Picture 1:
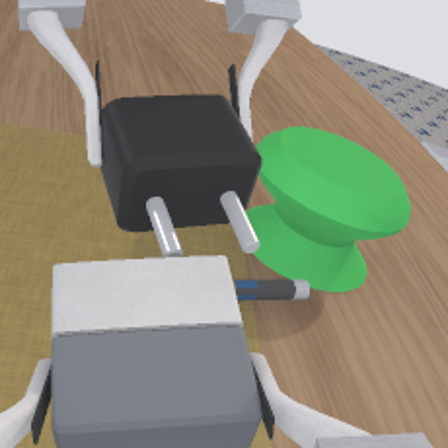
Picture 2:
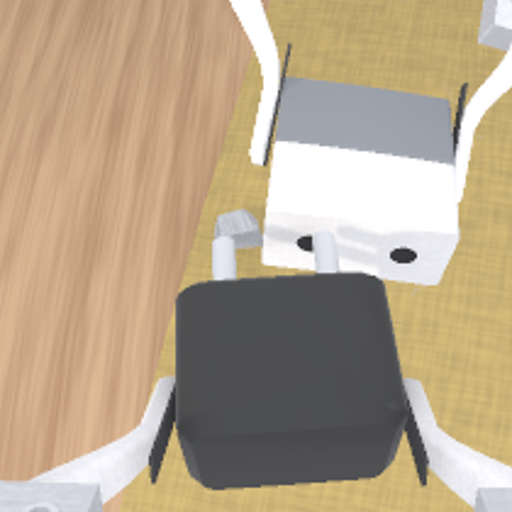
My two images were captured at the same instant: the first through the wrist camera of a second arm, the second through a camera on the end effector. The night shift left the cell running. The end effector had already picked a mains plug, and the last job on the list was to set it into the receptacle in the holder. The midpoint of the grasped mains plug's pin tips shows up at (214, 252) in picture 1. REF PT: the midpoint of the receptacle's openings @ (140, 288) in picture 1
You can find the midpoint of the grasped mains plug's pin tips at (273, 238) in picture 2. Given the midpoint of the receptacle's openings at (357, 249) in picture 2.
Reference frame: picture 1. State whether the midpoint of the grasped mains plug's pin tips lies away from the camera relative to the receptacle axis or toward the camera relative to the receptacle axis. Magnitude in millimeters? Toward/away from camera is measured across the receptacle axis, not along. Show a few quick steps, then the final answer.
Picture 1: leading end at (214, 252), receptacle at (140, 288)
Picture 2: leading end at (273, 238), receptacle at (357, 249)
Let g be the gap along the axis, d the offset away from picture 1's camera, and s the offset to the right in picture 1
s ≈ 17.8 mm
In picture 1 it looks 6.3 mm out along the axis: 0.75 g - 0.66 d + 0.06 s = 6.3
In picture 2 it looks -1.4 mm out along the axis: 0.81 g + 0.55 d - 0.18 s = -1.4
Solving: g = 4.3 mm, d = -3.0 mm
Final answer: Toward, 3.0 mm
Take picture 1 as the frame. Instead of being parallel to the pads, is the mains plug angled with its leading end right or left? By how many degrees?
Right, 5°
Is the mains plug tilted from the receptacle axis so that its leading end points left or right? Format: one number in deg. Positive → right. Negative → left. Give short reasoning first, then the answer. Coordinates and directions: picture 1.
Leading end at (214, 252)
30 mm back along its center line: (177, 164)
If it were straight, that would be at (194, 172)
The difference has a component of 15.9 px left
At about 3.87 px/mm, that's 15.9 / 3.87 = 4.1 mm
Its tail end leans asin(4.1 / 30) = 8° that way, so its leading end points right
Final answer: +8
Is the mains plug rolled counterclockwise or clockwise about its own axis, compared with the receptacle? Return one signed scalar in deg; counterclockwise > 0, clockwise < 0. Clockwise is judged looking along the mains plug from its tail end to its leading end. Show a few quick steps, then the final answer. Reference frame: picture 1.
Across its leading end, its midline runs from (164, 257) to (260, 247)
Matched to the receptacle, that would run from (164, 260) to (261, 245)
So it's rolled about 4° counterclockwise
Final answer: +4
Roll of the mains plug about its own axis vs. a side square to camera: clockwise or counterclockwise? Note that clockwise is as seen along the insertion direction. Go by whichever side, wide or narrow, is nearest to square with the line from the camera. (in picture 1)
Counterclockwise
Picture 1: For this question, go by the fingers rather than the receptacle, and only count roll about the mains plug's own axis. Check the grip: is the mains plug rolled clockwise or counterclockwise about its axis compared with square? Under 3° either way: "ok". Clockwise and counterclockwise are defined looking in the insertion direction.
ok
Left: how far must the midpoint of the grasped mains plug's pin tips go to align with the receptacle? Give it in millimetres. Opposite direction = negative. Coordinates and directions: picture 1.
+17.8
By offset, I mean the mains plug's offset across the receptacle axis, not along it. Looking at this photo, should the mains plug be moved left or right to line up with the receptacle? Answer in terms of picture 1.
It should be moved left.
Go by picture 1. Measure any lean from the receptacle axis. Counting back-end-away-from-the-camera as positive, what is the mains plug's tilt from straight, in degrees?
-7 degrees
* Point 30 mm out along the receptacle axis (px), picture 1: (130, 203)
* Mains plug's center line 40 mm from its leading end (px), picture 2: (291, 427)
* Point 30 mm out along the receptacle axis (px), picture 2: (350, 384)
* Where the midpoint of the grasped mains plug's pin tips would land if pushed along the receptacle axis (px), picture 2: (275, 221)
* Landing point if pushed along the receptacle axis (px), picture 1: (217, 266)
